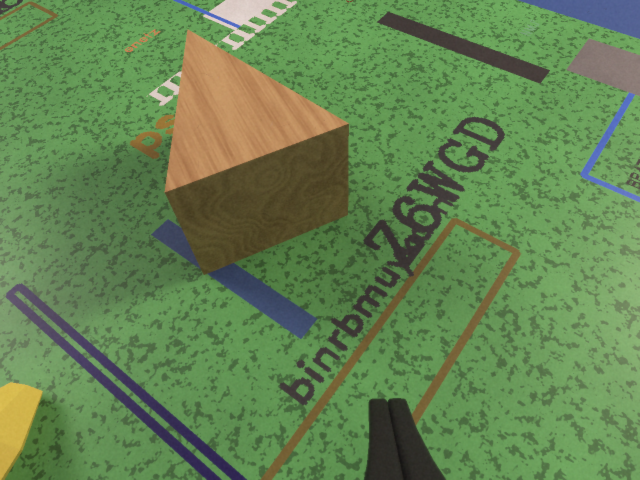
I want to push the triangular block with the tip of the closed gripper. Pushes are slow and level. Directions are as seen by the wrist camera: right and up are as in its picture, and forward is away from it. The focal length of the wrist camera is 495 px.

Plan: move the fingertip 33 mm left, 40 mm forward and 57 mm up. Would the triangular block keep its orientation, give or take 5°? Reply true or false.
true

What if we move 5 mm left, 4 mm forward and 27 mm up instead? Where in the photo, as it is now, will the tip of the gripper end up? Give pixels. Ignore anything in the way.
(363, 286)

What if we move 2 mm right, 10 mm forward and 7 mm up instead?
(389, 364)

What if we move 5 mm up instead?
(387, 384)
